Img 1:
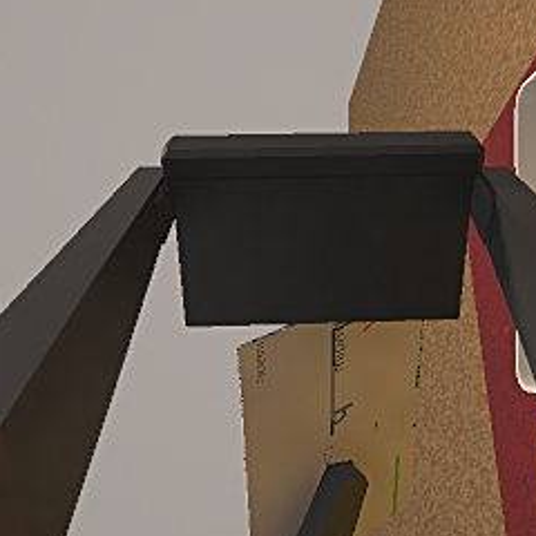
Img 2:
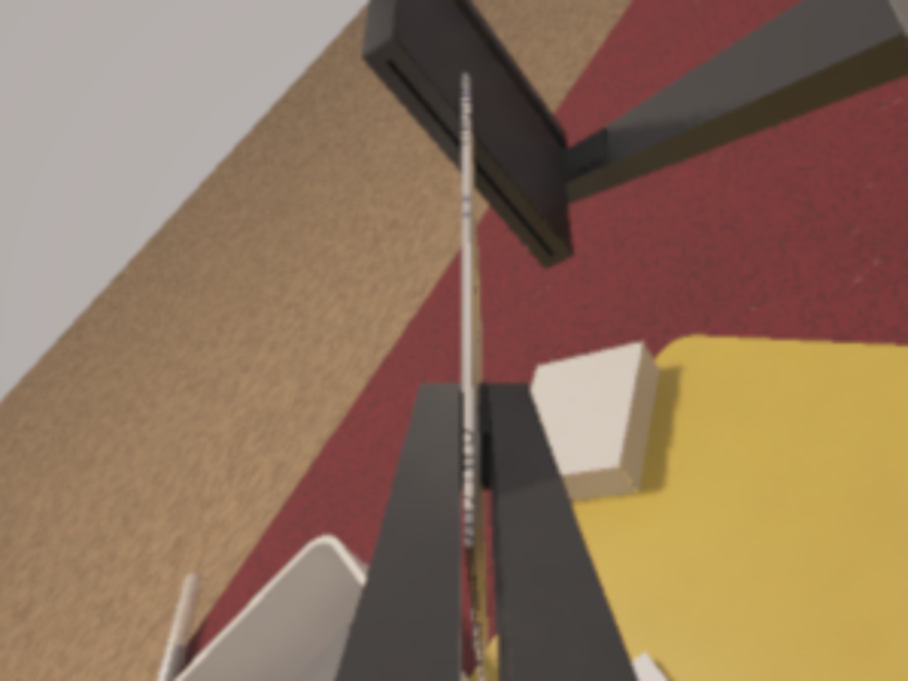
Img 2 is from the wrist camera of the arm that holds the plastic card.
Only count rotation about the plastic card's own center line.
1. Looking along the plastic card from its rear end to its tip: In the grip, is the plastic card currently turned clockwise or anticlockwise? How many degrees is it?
2.9° anticlockwise
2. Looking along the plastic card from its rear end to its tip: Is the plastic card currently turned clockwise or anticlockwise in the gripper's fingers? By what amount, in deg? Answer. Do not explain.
2.9° anticlockwise
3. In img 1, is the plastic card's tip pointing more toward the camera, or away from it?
toward
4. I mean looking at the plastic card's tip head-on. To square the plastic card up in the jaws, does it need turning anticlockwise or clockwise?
anticlockwise
